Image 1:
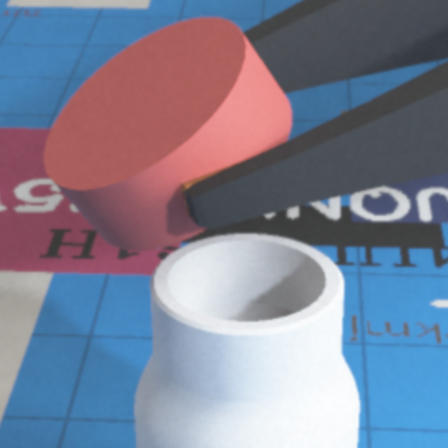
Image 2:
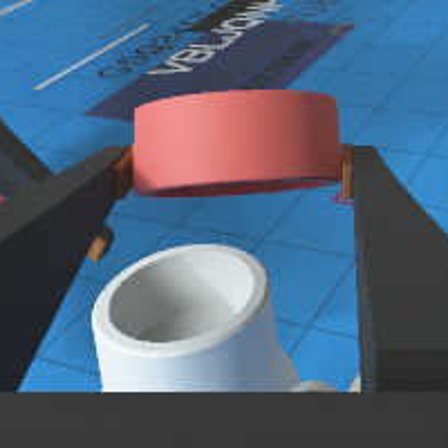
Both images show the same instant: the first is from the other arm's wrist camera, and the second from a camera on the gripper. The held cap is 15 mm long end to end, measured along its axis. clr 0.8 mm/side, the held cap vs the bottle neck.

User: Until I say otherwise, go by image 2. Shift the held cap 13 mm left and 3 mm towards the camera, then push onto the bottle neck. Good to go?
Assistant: Not yet. Tilt the held cap's upper end 7 deg left and 32 deg towards the camera, pivoting on its bottom. Then make that move, and push it straight on.
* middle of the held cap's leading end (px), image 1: (191, 163)
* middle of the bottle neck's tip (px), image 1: (246, 278)
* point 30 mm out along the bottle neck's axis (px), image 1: (247, 116)
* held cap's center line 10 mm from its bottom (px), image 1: (159, 122)
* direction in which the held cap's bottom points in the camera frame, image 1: [0.51, 0.63, 0.59]
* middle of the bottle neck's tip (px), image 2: (181, 293)
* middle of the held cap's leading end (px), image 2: (239, 189)
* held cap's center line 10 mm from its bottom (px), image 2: (238, 134)
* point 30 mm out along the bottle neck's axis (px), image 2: (160, 145)
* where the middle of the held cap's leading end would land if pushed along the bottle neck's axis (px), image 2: (249, 270)
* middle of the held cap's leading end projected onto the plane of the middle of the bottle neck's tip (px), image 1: (193, 251)

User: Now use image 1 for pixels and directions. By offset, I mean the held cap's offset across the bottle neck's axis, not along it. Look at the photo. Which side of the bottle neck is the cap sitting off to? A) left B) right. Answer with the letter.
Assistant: A
